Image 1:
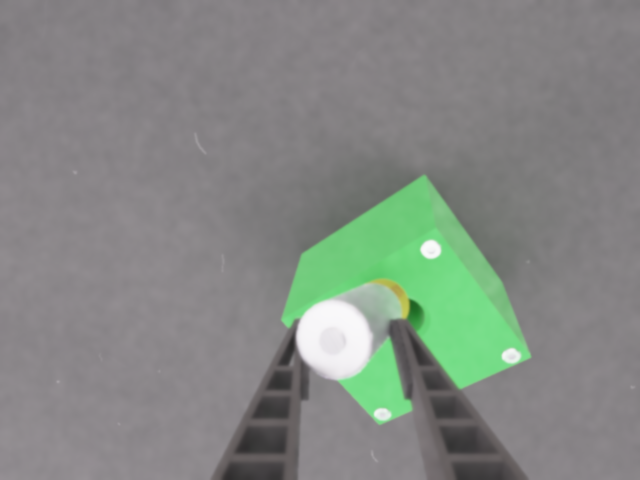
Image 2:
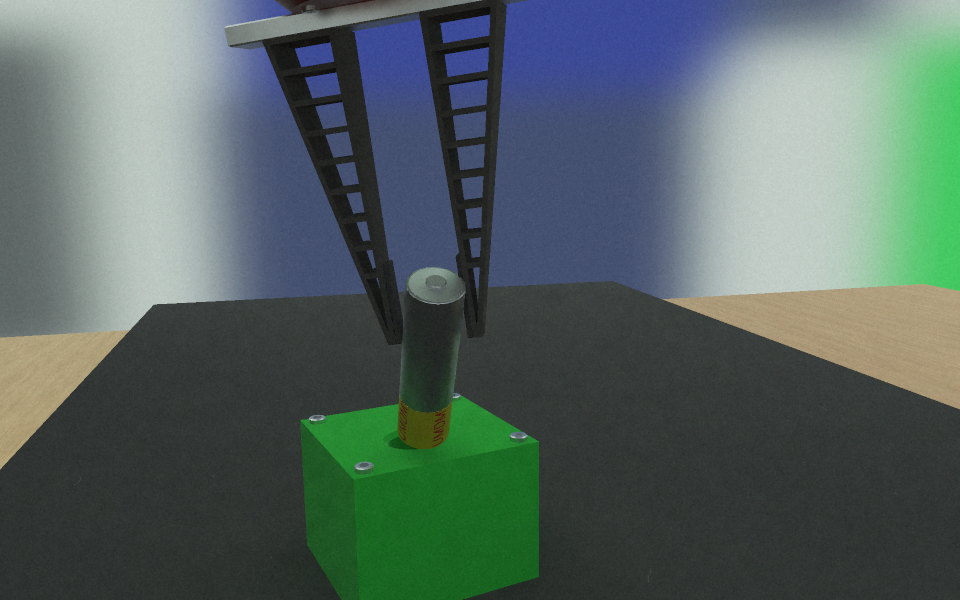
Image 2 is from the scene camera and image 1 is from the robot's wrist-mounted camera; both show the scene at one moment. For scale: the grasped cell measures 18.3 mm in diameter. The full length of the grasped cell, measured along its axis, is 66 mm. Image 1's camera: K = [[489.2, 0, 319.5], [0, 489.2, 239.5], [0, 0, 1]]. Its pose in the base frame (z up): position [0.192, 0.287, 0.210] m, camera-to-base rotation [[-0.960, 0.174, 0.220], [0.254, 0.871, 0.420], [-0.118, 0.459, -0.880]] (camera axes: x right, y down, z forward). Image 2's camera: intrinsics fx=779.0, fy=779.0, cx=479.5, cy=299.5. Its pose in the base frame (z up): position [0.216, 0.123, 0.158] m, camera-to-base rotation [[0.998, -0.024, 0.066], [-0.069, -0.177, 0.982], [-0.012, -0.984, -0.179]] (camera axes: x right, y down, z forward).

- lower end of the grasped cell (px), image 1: [383, 304]
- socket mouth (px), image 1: [400, 320]
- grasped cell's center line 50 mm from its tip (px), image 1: [349, 328]
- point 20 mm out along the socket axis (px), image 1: [402, 354]
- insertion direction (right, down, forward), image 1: [0.12, -0.46, 0.88]
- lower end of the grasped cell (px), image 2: [423, 429]
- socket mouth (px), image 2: [413, 438]
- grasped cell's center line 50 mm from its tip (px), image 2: [432, 322]
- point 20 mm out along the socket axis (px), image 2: [412, 386]
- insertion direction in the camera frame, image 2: [0.01, 0.98, 0.18]
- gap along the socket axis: 8 mm
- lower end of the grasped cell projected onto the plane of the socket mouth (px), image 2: [423, 451]
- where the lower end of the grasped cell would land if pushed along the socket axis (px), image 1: [383, 291]
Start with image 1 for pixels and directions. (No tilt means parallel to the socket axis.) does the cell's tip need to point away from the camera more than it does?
no
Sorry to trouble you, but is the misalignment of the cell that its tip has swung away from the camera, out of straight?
Yes
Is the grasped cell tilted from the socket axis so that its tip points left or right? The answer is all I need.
right
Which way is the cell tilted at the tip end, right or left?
Right
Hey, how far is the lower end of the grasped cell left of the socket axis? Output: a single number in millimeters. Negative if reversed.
6
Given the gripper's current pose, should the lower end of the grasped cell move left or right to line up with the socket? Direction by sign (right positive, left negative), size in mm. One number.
6
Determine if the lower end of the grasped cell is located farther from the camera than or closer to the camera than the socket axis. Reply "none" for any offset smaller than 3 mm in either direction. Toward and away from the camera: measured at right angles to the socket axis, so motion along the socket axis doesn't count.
closer
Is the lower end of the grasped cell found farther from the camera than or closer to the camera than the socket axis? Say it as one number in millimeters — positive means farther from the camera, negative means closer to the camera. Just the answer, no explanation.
-13
